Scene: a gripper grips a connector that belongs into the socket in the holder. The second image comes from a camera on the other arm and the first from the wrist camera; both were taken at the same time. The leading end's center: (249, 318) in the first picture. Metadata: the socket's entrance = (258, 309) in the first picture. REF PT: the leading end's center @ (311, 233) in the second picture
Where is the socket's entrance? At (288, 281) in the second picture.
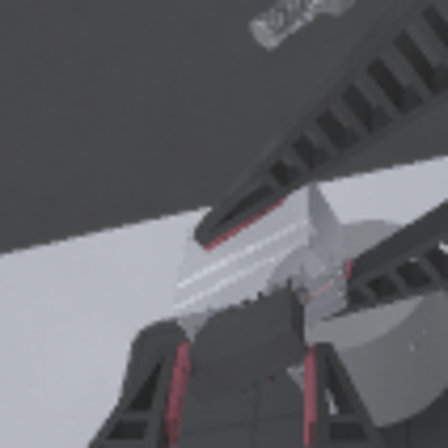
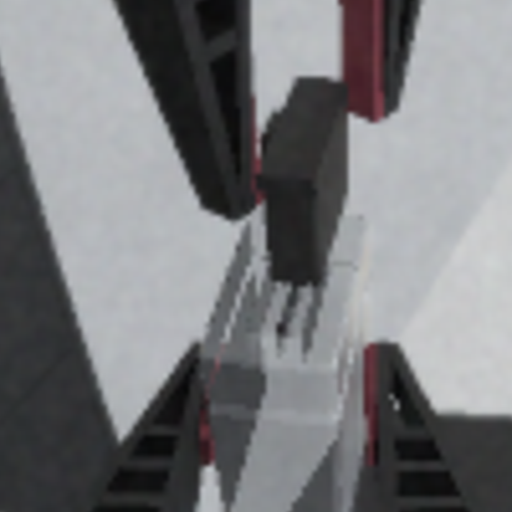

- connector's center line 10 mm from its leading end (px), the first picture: (246, 353)
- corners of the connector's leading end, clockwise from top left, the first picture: (194, 328), (289, 283), (305, 308), (211, 352)
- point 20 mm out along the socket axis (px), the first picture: (254, 378)
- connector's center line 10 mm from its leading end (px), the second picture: (307, 157)
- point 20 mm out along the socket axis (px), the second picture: (277, 132)
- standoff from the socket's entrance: 7.3 mm
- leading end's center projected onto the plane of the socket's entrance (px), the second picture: (314, 285)
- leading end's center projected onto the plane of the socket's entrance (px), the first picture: (251, 295)

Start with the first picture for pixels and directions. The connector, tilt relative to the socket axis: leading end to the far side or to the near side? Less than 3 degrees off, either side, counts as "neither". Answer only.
neither

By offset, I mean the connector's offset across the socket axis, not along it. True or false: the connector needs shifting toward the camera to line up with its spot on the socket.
False

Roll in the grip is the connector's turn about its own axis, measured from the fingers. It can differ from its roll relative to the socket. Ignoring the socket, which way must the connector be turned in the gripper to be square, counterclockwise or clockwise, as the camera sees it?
It must be turned clockwise in the gripper.
